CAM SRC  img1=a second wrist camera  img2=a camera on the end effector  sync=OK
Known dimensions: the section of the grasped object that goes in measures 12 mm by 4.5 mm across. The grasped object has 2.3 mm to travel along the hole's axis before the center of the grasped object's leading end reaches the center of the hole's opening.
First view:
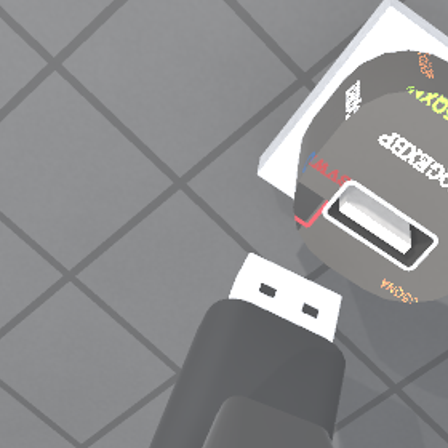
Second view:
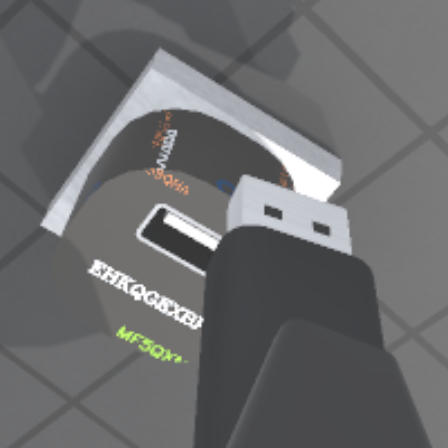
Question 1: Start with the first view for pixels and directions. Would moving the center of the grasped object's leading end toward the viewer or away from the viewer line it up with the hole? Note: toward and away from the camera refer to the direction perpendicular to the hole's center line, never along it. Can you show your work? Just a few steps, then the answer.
The first view: tip at (288, 287), hole at (380, 226)
The second view: tip at (287, 207), hole at (197, 247)
Let g be the gap along the axis, d the offset away from the first view's camera, and s the offset to the right in the first view
s ≈ -10.4 mm
In the first view it looks 6.6 mm out along the axis: 0.49 g + 0.87 d + 0.08 s = 6.6
In the second view it looks -6.3 mm out along the axis: 0.61 g - 0.77 d + 0.21 s = -6.3
Solving: g = 2.4 mm, d = 7.2 mm
Answer: Toward
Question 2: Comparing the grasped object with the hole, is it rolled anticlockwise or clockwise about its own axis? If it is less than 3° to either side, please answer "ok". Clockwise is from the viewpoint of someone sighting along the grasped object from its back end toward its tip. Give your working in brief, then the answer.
Across its tip, its midline runs from (242, 265) to (334, 309)
Matched to the hole, that would run from (247, 258) to (329, 315)
So it's rolled about 11° anticlockwise
Answer: Anticlockwise
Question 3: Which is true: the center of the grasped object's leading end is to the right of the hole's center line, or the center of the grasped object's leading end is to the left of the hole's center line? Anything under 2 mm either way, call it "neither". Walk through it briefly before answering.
Tip at (288, 287), hole at (380, 226)
Gap along the axis ≈ 2.3 mm
Pushed straight in, it lands at (289, 276)
Its miss has a component of 88.9 px to the left
Scale that way ≈ 8.52 px/mm
Offset = 88.9 / 8.52 = 10.4 mm
Answer: Left
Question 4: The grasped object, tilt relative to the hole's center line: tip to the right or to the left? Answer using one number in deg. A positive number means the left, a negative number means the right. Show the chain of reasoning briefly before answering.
Tip at (288, 287)
10 mm back along its center line: (274, 337)
If it were straight, that would be at (283, 337)
The difference has a component of 9.5 px to the left
At about 9.2 px/mm, that's 9.5 / 9.2 = 1.0 mm
Its back end leans asin(1.0 / 10) = 6° that way, so its tip points to the right
Answer: -6
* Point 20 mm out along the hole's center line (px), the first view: (385, 326)
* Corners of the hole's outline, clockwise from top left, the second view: (161, 205), (255, 260), (232, 287), (138, 234)
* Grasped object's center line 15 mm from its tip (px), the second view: (291, 294)
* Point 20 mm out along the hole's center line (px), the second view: (165, 372)
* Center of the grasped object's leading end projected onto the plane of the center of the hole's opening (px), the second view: (289, 195)
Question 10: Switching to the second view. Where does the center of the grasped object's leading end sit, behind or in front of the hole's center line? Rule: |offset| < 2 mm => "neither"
In front
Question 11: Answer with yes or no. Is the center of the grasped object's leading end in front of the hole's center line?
Yes
